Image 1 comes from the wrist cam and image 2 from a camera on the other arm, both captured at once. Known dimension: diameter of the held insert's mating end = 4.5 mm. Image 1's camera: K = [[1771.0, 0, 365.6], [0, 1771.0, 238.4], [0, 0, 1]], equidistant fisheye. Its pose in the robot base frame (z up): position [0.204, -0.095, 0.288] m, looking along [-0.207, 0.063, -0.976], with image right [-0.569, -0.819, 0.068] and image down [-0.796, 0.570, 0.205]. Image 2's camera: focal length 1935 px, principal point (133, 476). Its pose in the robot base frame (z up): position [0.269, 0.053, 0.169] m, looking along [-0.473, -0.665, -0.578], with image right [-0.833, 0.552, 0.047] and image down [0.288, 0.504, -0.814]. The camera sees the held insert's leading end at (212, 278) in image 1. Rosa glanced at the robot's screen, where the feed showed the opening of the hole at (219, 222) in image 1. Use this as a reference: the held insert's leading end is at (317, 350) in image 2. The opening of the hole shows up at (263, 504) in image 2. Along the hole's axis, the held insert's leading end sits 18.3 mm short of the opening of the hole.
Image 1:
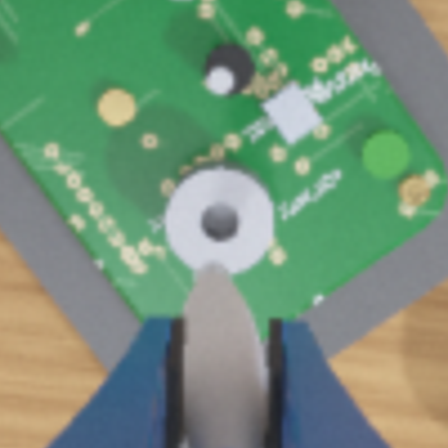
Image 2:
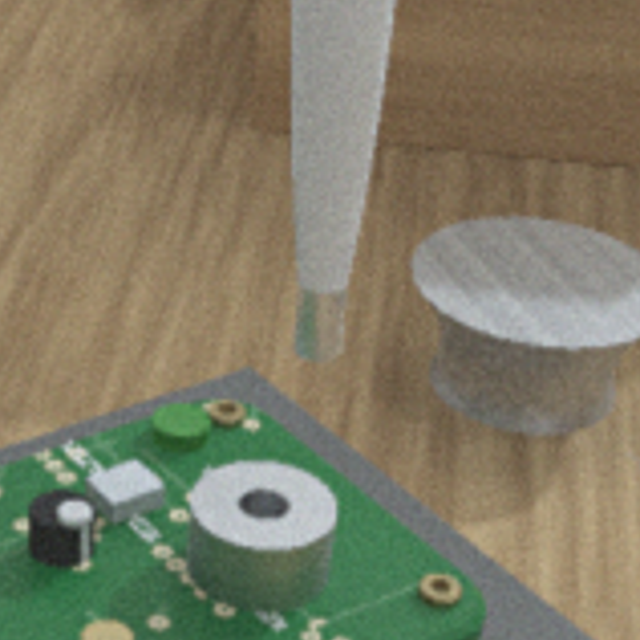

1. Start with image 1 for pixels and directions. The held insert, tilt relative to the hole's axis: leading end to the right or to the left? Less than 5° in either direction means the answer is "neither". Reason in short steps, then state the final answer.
Leading end at (212, 278)
50 mm back along its center line: (220, 379)
If it were straight, that would be at (204, 397)
The difference has a component of 16.8 px to the right
At about 10.47 px/mm, that's 16.8 / 10.47 = 1.6 mm
Its back end leans asin(1.6 / 50) = 2° that way, so its leading end points to the left
Answer: neither
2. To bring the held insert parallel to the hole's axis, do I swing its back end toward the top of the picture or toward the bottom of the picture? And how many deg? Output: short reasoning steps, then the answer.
Leading end at (212, 278)
50 mm back along its center line: (220, 379)
If it were straight, that would be at (204, 397)
The difference has a component of 18.0 px toward the top of the picture
At about 10.03 px/mm, that's 18.0 / 10.03 = 1.8 mm
Its back end leans asin(1.8 / 50) = 2° that way, so its leading end points toward the bottom of the picture
Answer: down, 2°
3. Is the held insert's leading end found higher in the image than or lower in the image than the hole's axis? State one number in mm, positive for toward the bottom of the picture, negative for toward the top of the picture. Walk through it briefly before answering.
Leading end at (212, 278), hole at (219, 222)
Gap along the axis ≈ 18.3 mm
Pushed straight in, it lands at (214, 247)
Its miss has a component of 24.9 px toward the bottom of the picture
Scale that way ≈ 7.38 px/mm
Offset = 24.9 / 7.38 = 3.4 mm
Answer: 3.4
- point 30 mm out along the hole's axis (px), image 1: (216, 273)
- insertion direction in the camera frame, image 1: [-0.07, -0.21, 0.98]
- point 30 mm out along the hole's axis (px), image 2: (292, 232)
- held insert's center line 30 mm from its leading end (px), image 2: (340, 38)
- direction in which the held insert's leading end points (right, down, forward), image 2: [-0.01, 0.83, 0.55]
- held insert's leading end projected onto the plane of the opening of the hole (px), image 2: (298, 510)
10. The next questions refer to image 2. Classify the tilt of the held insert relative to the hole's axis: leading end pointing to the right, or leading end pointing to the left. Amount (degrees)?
right, 2°
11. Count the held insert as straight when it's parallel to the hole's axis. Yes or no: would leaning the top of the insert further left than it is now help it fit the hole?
no
